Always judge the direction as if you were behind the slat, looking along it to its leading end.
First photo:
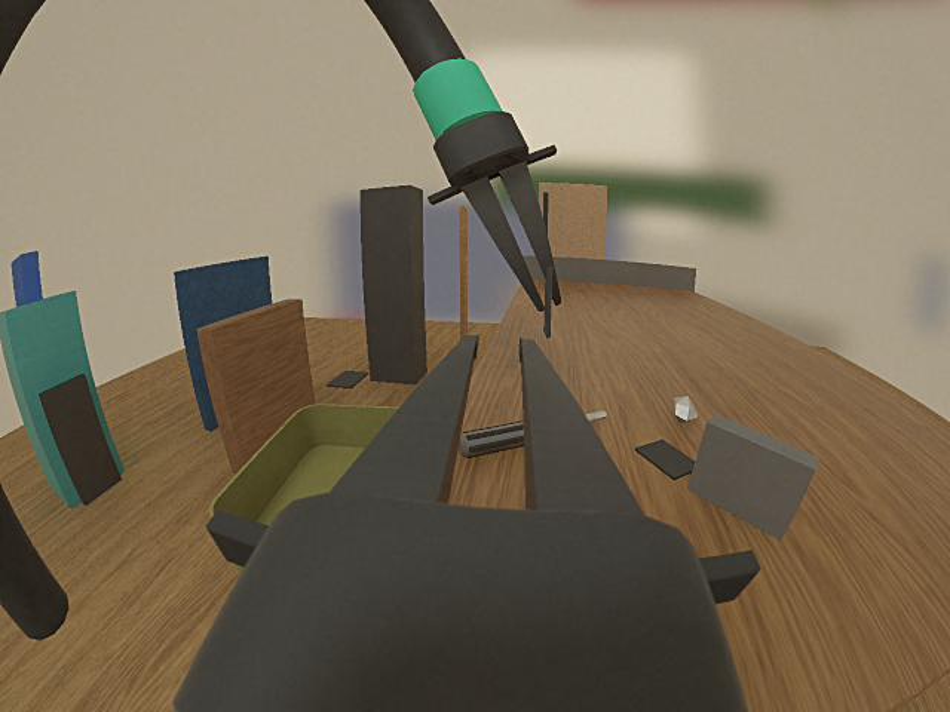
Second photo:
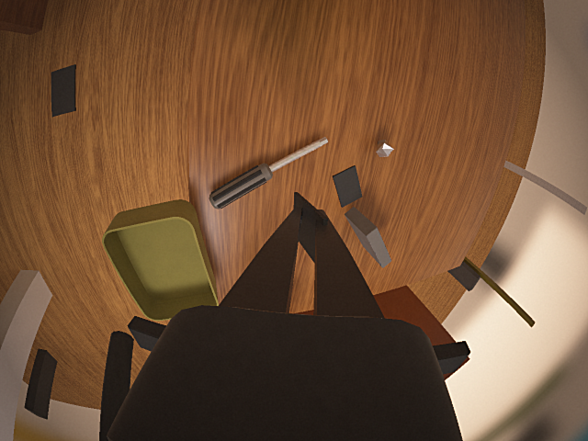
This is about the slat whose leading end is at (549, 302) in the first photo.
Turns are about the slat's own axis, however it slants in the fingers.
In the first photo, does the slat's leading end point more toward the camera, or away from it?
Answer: Toward
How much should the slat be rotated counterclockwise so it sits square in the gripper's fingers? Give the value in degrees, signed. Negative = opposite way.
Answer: -24
